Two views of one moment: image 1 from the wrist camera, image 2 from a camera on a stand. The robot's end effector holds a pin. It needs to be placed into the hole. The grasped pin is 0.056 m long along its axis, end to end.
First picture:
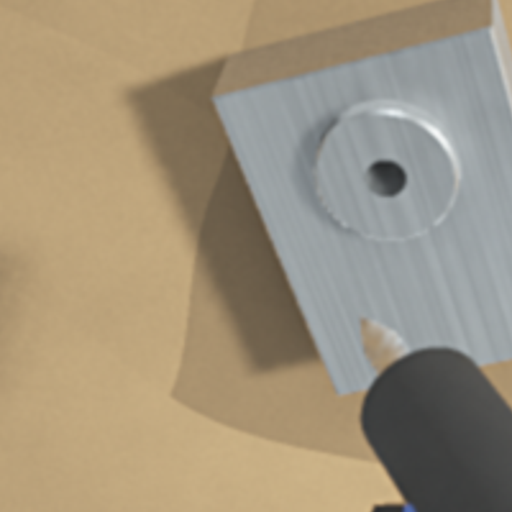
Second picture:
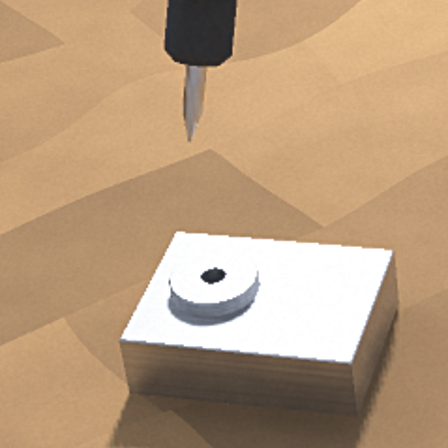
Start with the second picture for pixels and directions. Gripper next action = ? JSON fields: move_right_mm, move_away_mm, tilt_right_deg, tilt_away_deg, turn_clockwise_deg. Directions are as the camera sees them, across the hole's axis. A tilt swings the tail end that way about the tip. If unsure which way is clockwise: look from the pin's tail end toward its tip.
{"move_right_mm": 0.5, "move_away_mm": -0.3, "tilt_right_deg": -14, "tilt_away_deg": -21, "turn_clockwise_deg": 0}
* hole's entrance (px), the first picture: (386, 178)
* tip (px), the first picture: (362, 317)
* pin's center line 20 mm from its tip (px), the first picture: (433, 419)
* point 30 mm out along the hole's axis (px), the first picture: (364, 310)
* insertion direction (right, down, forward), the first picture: [0.01, -0.62, 0.79]
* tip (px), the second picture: (189, 141)
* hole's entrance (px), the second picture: (213, 275)
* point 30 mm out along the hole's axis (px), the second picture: (193, 152)
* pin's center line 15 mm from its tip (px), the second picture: (196, 64)
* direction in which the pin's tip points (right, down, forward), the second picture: [-0.11, 0.97, 0.22]
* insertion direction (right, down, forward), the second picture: [0.08, 0.81, 0.58]
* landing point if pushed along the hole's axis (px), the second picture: (210, 275)
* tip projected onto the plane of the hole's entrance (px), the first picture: (385, 174)
